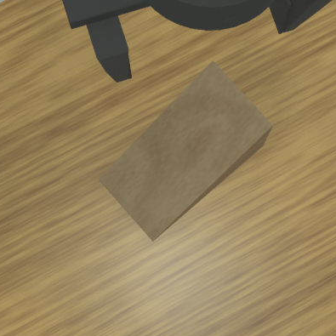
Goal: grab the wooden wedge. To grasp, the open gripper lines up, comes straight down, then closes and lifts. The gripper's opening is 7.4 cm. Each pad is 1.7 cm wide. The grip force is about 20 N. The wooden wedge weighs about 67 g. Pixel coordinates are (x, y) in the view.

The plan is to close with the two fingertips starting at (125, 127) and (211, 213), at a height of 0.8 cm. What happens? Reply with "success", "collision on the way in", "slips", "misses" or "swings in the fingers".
success
